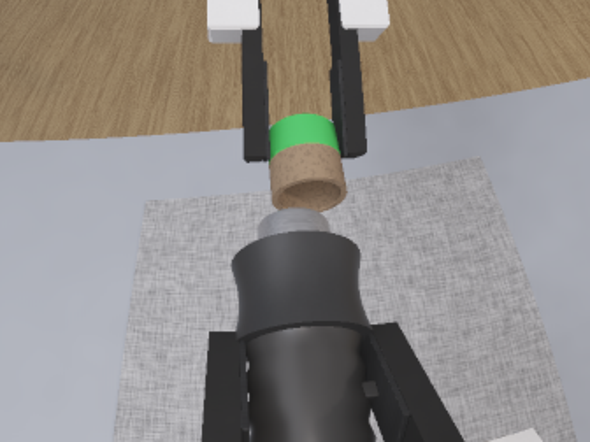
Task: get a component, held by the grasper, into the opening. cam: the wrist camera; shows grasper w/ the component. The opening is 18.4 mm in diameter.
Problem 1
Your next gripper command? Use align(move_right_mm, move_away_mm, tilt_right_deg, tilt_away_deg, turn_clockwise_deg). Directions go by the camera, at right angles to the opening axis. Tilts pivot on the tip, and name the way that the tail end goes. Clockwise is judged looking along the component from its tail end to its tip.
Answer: align(5.4, 15.3, 0, 7, 0)

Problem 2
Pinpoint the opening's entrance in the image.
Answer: [309, 197]

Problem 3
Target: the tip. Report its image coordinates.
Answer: [292, 227]

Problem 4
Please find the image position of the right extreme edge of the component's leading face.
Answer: [326, 222]

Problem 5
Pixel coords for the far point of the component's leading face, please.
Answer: [295, 244]

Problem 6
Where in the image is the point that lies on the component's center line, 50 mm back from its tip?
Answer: [309, 423]

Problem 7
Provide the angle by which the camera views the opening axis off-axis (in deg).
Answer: 61 deg

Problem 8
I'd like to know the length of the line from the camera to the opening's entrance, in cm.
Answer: 14.7 cm

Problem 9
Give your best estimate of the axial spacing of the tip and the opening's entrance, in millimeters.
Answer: 16.3 mm

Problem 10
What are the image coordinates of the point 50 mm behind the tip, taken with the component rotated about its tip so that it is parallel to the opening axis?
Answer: [312, 426]

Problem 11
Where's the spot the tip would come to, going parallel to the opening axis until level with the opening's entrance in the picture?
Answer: [287, 173]

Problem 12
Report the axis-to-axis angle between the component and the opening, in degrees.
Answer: 7 deg
